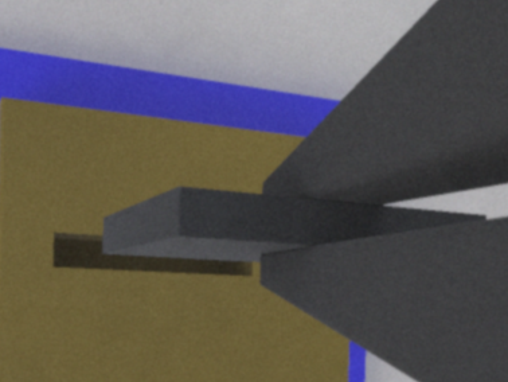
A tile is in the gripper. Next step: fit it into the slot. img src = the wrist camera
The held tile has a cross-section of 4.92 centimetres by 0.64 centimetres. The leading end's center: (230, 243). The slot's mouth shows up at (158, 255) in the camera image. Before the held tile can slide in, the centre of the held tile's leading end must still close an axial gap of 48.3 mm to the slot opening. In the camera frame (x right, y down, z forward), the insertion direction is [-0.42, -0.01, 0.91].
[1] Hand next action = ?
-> It's lined up and straight, so slide it straight in.
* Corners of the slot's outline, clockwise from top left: (53, 232), (253, 245), (252, 276), (52, 267)
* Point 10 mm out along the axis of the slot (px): (170, 253)
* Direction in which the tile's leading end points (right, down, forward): [-0.41, -0.01, 0.91]
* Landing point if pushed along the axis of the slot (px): (158, 255)
